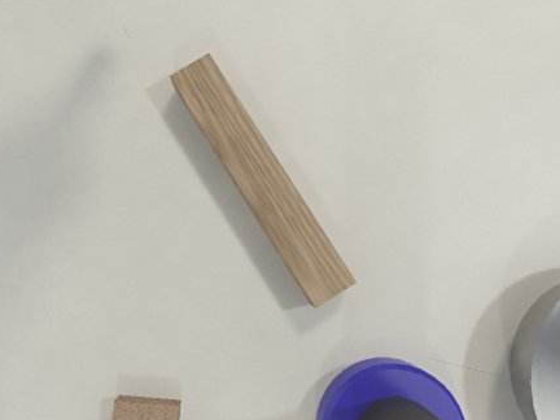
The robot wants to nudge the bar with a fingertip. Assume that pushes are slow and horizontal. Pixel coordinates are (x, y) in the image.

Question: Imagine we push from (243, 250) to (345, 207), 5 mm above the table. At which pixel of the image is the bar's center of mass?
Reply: (260, 180)

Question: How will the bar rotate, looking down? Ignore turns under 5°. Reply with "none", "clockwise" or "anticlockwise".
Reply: anticlockwise
